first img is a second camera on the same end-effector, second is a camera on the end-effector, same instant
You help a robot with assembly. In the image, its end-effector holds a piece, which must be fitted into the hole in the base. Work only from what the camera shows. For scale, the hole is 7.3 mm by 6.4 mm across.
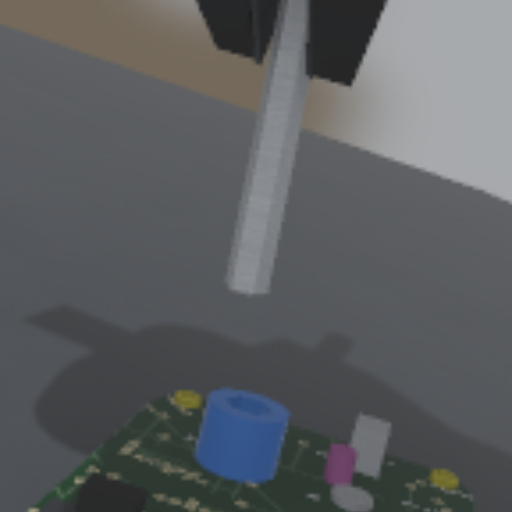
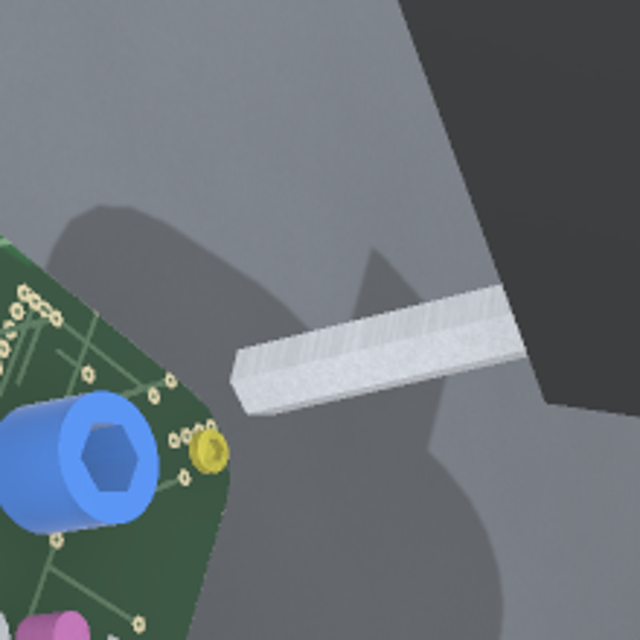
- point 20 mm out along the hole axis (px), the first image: x=281, y=275
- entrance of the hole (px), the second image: x=110, y=457
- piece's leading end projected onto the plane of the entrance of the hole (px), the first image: x=218, y=398
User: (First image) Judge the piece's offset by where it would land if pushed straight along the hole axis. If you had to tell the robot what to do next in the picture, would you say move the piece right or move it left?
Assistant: I'd say move it right.
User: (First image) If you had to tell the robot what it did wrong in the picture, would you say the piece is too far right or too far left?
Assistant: I'd say it's too far left.
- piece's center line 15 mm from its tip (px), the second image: x=388, y=350
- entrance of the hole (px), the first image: x=249, y=405
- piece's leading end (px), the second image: x=251, y=383
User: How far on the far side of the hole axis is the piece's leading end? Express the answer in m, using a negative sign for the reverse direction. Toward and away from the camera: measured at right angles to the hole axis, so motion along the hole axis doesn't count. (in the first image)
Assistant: -0.0006
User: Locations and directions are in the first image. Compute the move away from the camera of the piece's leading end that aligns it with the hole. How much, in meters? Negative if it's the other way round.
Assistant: 0.0006
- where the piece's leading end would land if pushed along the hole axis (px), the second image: x=114, y=409
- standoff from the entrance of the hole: 0.0166 m
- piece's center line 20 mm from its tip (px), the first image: x=271, y=158
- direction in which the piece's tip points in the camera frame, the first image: [-0.19, 0.98, 0.02]
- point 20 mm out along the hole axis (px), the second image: x=277, y=428
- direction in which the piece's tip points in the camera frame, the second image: [-0.88, 0.16, 0.44]
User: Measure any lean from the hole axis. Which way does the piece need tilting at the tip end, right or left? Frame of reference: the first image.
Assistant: Left
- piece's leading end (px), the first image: x=245, y=290
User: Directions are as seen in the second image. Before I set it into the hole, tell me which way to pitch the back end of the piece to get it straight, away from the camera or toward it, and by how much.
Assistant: Toward the camera by 2°
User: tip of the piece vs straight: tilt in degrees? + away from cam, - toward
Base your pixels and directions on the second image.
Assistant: -2°
